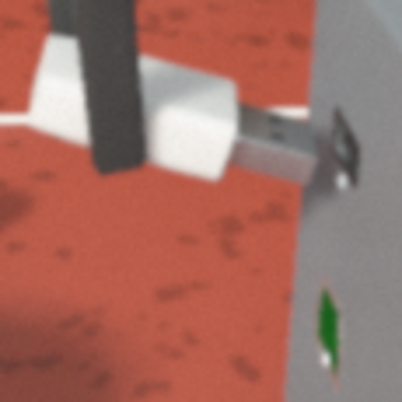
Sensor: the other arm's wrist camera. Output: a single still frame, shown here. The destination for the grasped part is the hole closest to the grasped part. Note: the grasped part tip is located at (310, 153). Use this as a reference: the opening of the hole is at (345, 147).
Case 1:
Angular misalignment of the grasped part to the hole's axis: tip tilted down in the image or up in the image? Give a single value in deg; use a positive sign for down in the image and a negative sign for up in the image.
+16.6
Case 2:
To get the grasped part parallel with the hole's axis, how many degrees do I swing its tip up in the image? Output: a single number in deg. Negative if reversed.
+16.6
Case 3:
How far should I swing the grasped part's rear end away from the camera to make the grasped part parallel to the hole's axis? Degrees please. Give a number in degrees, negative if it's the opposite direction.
-1.4
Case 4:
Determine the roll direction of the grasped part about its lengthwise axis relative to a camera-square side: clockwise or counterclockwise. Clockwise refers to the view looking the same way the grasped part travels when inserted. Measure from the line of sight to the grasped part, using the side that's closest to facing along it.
clockwise
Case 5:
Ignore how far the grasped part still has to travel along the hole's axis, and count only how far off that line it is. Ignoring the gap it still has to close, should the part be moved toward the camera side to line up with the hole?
Yes
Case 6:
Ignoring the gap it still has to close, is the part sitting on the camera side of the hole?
No
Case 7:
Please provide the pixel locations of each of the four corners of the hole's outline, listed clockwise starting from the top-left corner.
(336, 112), (358, 150), (355, 183), (334, 144)
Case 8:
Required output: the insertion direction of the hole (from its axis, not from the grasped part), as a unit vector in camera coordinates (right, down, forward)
[0.97, -0.02, 0.23]
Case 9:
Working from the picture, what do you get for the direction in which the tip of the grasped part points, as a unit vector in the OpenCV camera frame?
[0.95, 0.27, 0.18]
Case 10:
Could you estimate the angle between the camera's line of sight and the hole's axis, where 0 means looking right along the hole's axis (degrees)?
75.5°
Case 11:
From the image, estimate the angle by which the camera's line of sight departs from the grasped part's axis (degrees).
78.5°
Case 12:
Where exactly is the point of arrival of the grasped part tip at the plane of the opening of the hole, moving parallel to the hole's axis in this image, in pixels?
(340, 152)
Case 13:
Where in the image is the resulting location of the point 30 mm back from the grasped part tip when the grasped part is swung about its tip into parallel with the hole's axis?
(92, 160)
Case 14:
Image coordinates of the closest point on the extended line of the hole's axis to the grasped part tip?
(315, 148)
